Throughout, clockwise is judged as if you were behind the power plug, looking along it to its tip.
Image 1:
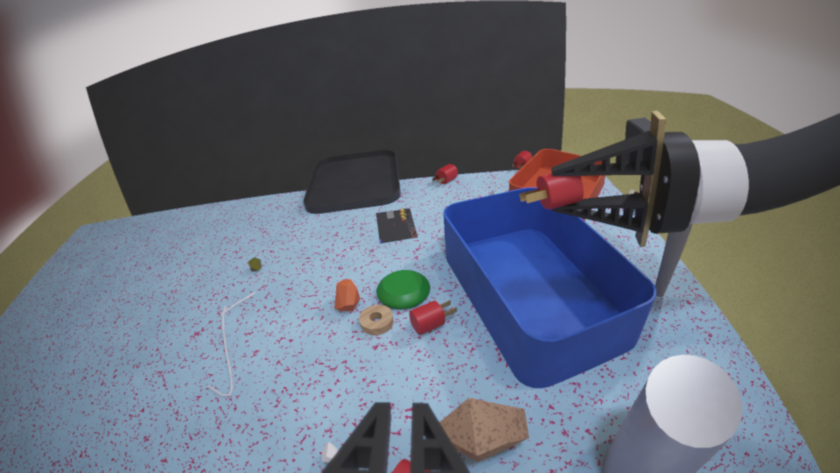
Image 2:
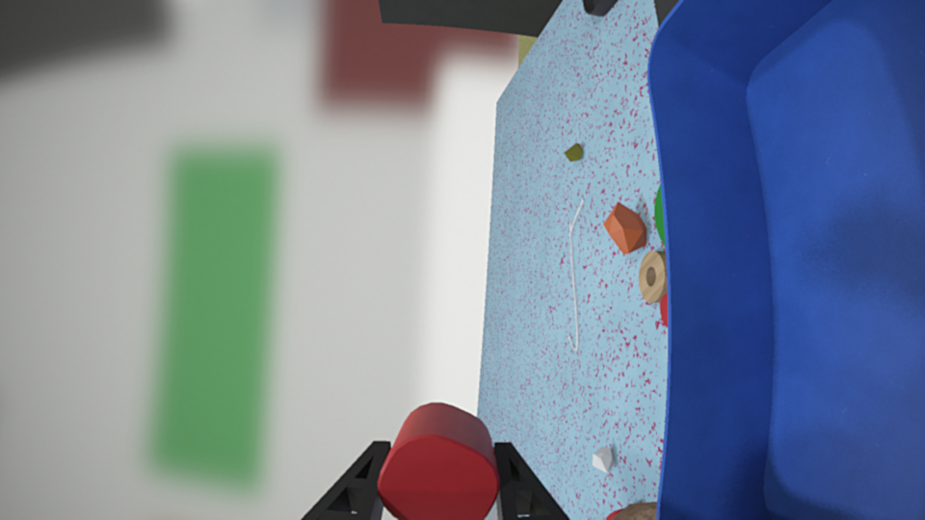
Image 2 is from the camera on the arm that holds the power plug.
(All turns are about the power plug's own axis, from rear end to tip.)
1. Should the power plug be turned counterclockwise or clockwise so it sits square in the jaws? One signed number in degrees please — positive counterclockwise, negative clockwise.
+25.6
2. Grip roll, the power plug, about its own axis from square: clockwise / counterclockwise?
Clockwise
